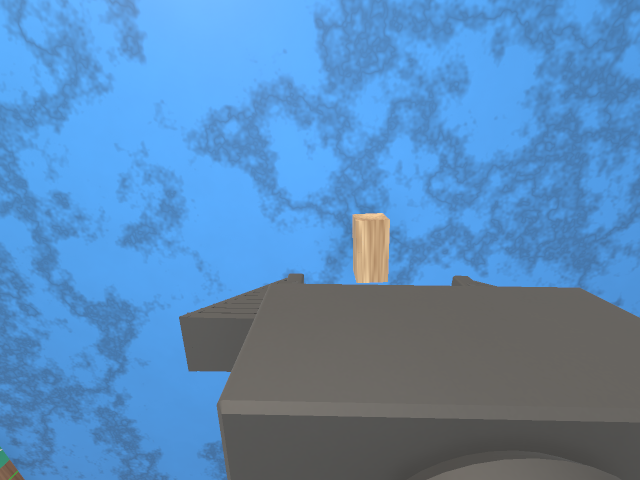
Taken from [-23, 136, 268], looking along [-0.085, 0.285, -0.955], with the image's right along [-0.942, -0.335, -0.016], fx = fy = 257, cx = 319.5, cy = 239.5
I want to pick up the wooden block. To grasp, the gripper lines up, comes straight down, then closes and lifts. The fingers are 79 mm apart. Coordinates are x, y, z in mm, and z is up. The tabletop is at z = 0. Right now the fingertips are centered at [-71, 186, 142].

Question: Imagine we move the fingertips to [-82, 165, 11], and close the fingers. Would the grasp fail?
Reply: Yes.
